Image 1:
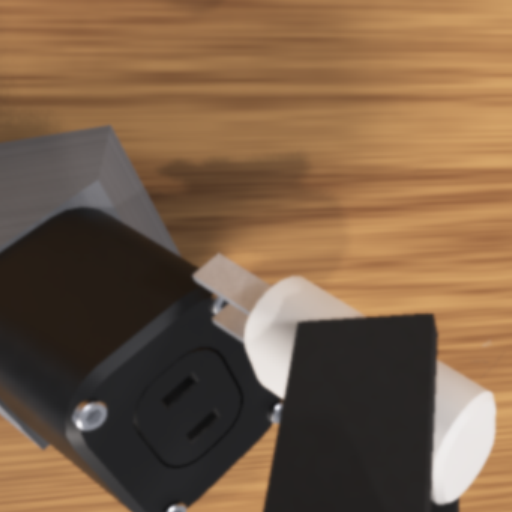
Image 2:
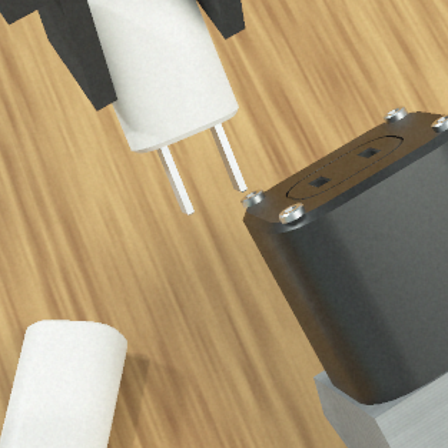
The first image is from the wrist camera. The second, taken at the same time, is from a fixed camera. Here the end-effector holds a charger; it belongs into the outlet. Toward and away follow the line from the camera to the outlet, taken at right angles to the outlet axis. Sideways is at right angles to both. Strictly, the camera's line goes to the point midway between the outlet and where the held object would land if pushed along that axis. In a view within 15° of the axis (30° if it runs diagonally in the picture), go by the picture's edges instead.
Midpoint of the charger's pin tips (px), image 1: (215, 288)
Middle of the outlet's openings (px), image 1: (192, 409)
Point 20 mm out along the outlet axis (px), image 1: (258, 456)
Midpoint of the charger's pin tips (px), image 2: (215, 202)
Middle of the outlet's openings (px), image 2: (344, 167)
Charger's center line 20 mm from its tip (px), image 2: (180, 117)
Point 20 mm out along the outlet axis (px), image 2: (301, 86)
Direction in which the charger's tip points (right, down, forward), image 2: [0.35, 0.91, 0.22]
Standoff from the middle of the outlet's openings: 4.7 mm
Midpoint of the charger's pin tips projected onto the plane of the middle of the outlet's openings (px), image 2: (225, 220)
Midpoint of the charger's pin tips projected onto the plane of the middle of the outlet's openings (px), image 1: (198, 278)

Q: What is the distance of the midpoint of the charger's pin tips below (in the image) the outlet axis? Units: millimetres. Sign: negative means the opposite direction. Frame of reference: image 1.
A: -21.5

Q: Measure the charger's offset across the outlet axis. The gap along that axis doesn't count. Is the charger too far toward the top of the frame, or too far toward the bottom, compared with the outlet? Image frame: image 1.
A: Too far toward the top

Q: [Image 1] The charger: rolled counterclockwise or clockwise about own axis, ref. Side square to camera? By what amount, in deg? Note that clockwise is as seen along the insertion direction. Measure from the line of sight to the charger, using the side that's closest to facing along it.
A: 22° clockwise

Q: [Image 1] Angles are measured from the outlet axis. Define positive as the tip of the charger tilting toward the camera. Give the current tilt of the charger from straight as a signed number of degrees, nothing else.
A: 7

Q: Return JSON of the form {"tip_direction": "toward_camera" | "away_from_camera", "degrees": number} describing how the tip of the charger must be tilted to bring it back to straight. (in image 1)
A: {"tip_direction": "away_from_camera", "degrees": 7}

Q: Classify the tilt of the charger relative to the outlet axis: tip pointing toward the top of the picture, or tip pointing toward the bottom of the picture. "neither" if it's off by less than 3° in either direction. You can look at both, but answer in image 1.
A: neither

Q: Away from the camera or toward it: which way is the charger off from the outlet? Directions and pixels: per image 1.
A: toward

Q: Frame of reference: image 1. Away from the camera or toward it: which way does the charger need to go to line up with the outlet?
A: away
